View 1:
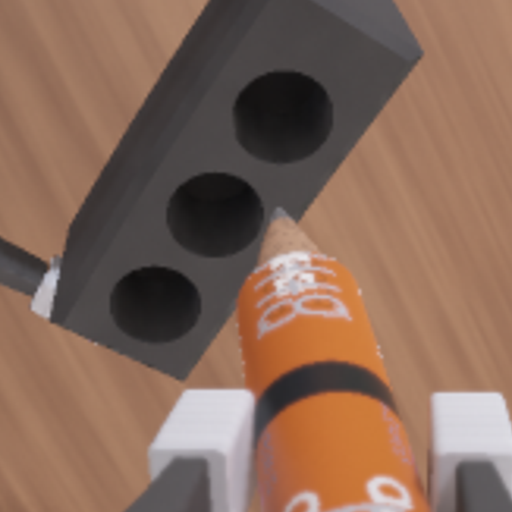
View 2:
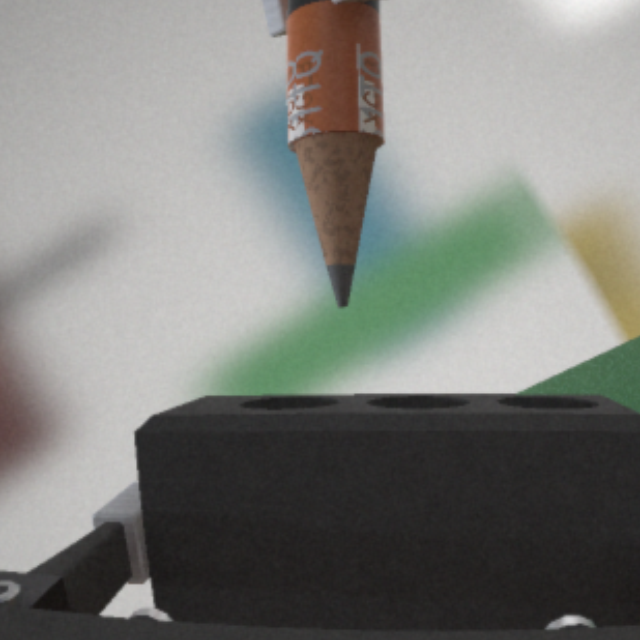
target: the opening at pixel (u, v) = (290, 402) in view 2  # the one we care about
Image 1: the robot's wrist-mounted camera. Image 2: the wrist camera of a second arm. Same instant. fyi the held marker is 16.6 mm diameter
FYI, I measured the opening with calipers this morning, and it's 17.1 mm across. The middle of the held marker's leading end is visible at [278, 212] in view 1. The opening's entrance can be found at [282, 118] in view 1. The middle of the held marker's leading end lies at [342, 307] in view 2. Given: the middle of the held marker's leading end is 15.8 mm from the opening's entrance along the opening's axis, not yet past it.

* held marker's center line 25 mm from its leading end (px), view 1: [295, 293]
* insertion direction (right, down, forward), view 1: [-0.17, -0.59, 0.79]
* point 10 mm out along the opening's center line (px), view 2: [288, 342]
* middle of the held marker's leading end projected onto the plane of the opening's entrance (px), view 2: [344, 399]
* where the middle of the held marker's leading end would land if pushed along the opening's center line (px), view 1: [272, 168]
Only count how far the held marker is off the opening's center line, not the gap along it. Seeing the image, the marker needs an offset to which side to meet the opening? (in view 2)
The left
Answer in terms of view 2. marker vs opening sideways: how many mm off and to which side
9.2 mm, right
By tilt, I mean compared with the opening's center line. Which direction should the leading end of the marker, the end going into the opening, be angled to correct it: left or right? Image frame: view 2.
left
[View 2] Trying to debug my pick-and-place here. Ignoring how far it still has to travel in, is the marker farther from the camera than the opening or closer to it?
Farther
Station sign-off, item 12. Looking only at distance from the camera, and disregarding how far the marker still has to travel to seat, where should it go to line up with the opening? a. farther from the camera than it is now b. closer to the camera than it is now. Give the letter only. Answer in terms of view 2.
b
